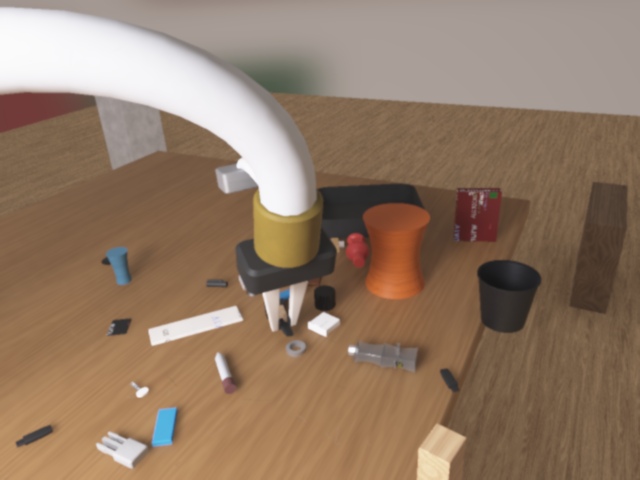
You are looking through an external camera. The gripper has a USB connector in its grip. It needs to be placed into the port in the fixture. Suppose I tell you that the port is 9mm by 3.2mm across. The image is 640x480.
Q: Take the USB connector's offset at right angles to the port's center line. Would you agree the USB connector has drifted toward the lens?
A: Yes
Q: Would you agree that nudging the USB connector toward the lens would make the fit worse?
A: Yes
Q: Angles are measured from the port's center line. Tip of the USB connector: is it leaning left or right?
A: Left.
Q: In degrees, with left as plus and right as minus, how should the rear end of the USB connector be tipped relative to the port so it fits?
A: +7°
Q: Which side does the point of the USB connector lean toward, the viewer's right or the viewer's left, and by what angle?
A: The viewer's left, 7°
